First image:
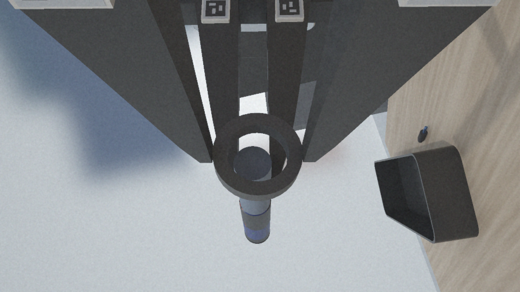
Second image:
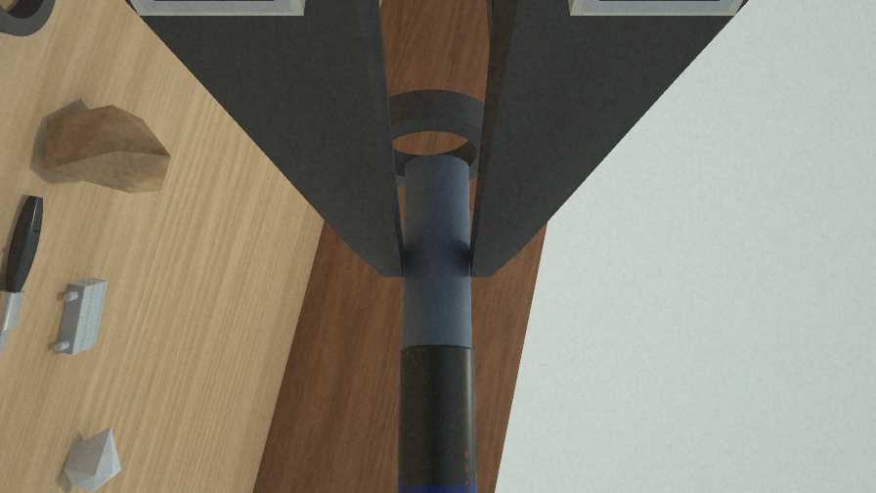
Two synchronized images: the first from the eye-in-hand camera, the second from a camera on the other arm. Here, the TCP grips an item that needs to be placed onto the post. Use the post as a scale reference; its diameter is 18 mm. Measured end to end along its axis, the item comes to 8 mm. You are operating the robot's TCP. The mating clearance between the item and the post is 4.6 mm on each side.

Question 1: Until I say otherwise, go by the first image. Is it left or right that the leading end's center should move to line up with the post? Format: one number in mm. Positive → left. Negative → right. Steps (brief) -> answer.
Leading end at (257, 159), post at (252, 162)
Gap along the axis ≈ 3.5 mm
Pushed straight on, it lands at (257, 162)
Its miss has a component of 4.9 px right
Scale that way ≈ 2.14 px/mm
Offset = 4.9 / 2.14 = 2.3 mm
Answer: 2.3
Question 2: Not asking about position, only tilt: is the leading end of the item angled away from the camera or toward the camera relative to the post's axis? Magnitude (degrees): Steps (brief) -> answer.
If it were straight, the item would be seen about 27° from end-on
It's seen about 23° from end-on
Its tail end leans 27 - 23 = 4° toward the camera, so its leading end points away from the camera
Answer: Away, 4 degrees
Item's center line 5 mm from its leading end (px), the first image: (257, 154)
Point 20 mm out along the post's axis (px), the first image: (250, 141)
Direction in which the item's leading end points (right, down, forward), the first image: [-0.04, 0.43, 0.90]
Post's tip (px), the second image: (436, 168)
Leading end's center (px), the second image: (428, 157)
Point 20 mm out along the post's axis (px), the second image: (436, 105)
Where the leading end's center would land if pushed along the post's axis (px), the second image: (428, 168)
